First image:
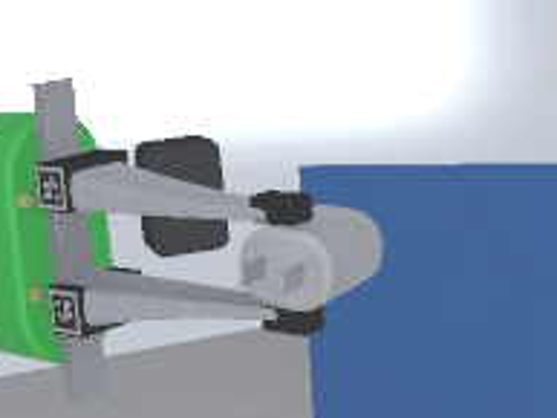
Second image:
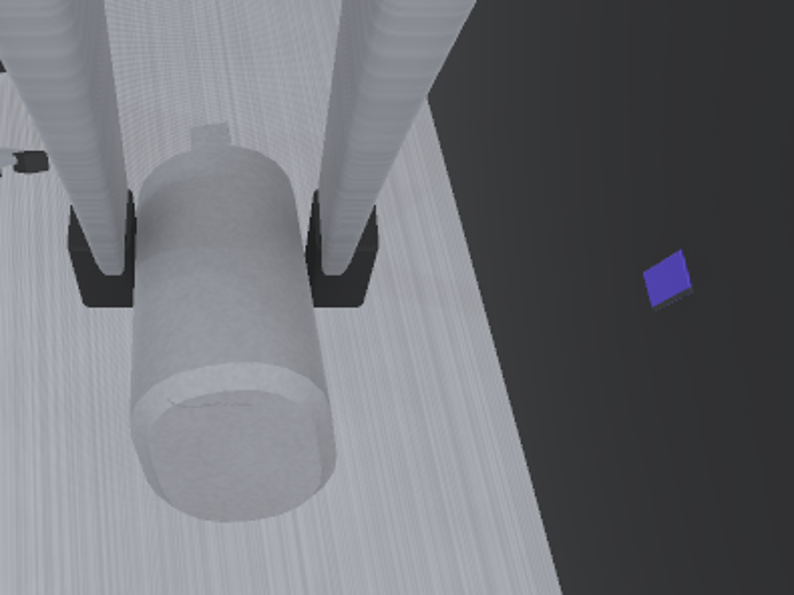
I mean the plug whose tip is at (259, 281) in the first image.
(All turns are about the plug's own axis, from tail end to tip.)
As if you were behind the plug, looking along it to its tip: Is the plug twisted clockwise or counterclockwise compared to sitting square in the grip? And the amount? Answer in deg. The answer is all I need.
Counterclockwise, 9°
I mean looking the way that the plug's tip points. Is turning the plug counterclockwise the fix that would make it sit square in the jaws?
No
